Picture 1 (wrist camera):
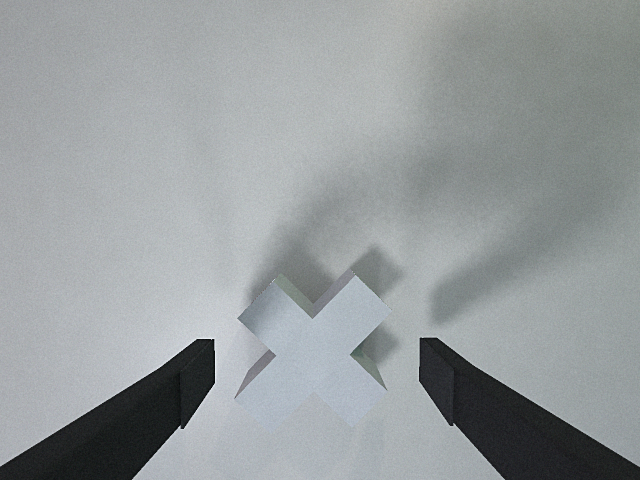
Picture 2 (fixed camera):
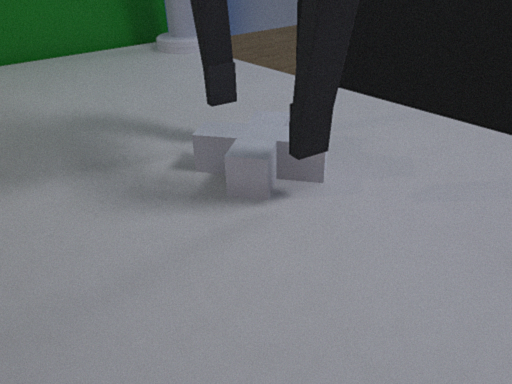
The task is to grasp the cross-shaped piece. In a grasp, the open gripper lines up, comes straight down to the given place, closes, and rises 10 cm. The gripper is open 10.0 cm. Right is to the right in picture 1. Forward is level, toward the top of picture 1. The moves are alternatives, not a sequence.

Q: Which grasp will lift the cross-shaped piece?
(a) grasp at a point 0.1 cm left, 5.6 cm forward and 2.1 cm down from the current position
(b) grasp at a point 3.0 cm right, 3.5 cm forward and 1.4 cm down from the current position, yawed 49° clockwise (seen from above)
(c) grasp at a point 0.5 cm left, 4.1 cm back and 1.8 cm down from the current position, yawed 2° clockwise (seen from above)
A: (b)
